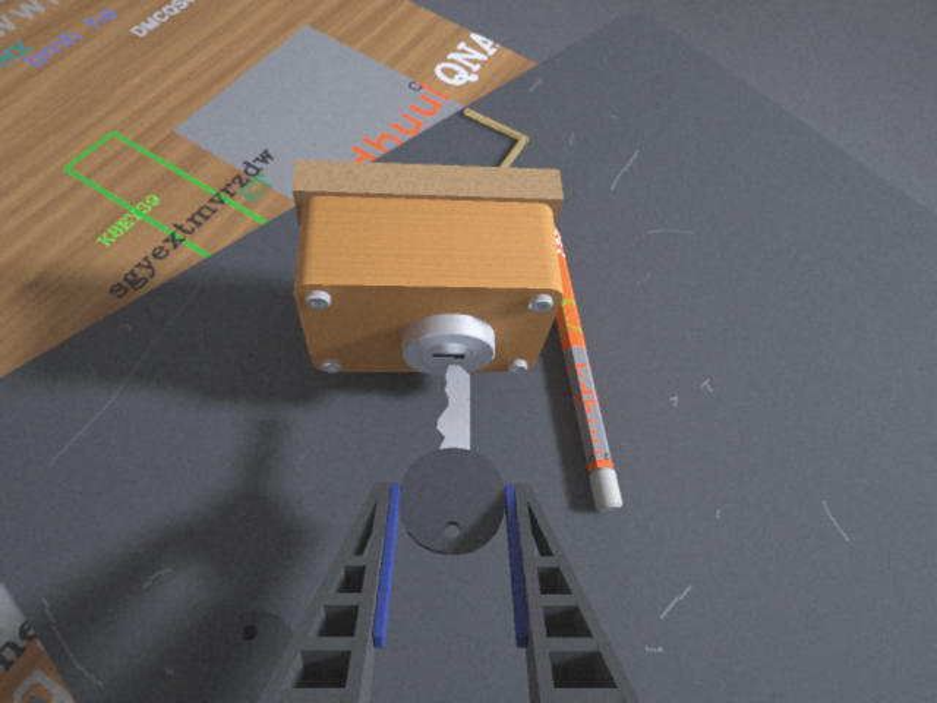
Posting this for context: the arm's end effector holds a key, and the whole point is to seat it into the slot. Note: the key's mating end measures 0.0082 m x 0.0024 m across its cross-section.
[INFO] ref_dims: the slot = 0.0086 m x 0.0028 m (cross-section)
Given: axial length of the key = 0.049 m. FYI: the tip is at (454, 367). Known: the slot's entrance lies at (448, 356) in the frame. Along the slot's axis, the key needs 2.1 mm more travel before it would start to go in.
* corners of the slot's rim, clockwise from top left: (432, 353), (465, 353), (464, 358), (432, 358)
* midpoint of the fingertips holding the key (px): (452, 489)
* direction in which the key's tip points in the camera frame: [0.00, -0.87, 0.50]
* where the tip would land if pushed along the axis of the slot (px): (453, 360)
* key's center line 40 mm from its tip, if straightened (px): (459, 517)
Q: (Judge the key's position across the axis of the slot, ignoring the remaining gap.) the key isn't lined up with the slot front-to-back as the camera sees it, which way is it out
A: back, away from the camera
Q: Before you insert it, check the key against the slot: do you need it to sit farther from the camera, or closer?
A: Closer
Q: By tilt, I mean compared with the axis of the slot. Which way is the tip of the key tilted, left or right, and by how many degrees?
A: Right, 2 degrees
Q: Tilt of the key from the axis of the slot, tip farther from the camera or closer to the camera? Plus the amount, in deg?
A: farther, 2 deg
